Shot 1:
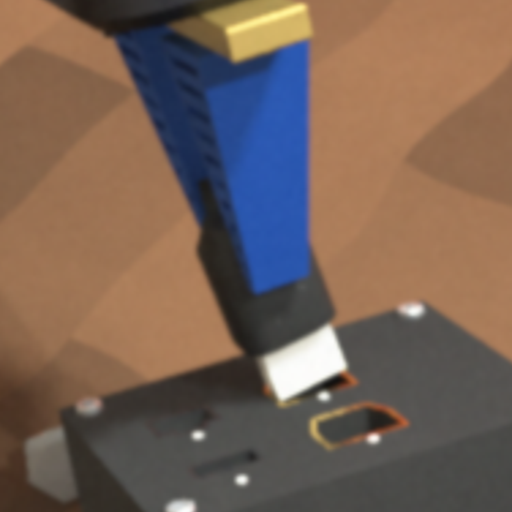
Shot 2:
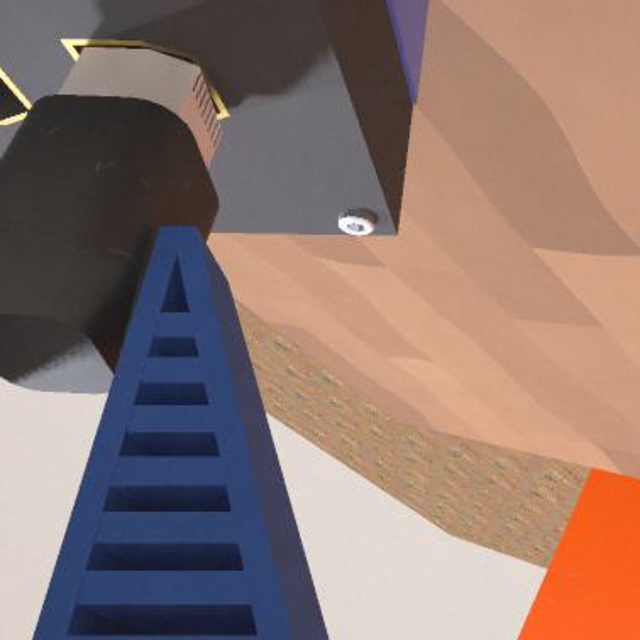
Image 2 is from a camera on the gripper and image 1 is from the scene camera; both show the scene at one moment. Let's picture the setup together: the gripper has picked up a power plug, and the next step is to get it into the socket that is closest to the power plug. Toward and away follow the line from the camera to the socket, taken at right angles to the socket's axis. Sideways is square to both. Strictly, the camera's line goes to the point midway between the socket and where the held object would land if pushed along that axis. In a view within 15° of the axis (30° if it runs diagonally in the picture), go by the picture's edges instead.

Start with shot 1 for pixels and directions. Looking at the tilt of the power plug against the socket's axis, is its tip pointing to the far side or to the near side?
Far side
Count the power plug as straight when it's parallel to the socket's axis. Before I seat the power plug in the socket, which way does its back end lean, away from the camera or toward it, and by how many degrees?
Toward the camera, by 4 degrees.
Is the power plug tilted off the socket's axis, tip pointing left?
No
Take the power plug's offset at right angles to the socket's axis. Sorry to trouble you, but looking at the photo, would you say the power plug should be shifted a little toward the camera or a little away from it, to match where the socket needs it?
toward
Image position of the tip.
x=302, y=373
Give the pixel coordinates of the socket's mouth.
x=306, y=383
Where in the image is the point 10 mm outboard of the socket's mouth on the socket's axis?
x=299, y=339
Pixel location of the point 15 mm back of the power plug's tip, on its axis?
x=278, y=313
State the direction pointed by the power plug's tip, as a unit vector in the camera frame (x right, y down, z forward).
[0.33, 0.78, 0.52]
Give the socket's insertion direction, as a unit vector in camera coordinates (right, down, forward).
[0.16, 0.87, 0.48]
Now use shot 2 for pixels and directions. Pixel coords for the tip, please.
x=159, y=96
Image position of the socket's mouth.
x=153, y=86
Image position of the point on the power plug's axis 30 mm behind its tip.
x=73, y=284
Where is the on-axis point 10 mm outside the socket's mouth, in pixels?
x=135, y=151
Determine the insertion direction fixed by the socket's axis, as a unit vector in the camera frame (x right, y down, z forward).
[0.03, -0.89, 0.45]
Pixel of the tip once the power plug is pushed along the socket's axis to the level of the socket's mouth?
x=162, y=85
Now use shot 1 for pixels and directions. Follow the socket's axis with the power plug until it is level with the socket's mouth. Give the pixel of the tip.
x=303, y=381
